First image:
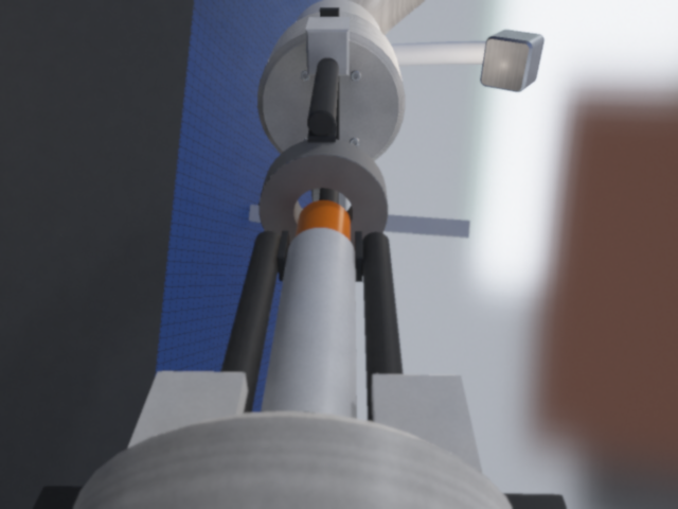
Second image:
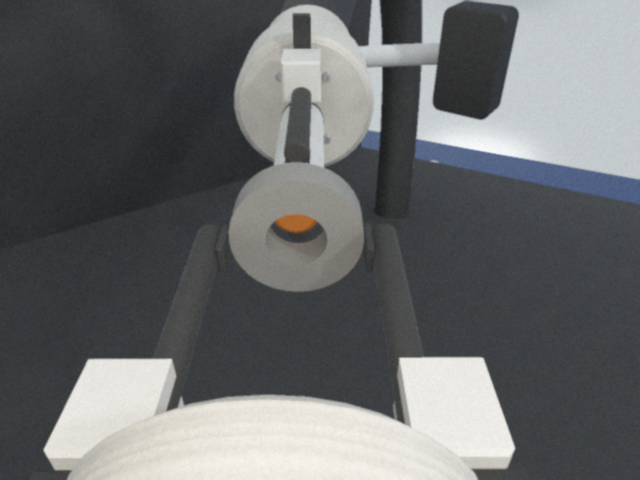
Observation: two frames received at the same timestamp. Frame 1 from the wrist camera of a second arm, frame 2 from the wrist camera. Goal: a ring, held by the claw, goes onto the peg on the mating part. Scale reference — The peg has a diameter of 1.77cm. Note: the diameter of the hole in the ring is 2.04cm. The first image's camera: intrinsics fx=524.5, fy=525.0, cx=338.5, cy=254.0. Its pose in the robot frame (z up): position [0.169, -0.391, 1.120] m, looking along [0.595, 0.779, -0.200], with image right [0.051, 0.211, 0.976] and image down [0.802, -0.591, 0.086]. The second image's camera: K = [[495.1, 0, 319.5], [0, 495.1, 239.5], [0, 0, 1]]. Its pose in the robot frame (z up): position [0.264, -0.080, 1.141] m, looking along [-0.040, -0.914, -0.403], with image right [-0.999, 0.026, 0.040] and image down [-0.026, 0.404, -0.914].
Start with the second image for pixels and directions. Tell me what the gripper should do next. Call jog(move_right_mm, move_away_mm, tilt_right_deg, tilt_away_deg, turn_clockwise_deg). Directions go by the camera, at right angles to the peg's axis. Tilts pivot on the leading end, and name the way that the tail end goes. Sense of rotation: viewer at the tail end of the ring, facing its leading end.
jog(-0.9, -0.3, 0, 0, 0)
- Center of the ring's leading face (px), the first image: [323, 214]
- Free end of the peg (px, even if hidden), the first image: [324, 219]
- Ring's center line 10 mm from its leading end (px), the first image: [324, 199]
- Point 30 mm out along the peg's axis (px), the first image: [327, 178]
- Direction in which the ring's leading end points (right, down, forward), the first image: [-0.02, 0.58, -0.81]
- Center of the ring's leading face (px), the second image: [297, 219]
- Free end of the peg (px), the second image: [295, 215]
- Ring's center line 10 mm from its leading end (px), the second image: [296, 235]
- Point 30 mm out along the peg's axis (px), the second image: [291, 267]
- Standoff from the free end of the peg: 2.2 mm
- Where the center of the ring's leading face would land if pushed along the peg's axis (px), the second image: [298, 216]
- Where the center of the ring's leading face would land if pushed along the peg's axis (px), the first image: [323, 217]

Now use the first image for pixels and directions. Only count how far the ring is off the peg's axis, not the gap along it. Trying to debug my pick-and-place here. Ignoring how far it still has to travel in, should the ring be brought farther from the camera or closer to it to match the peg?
Farther
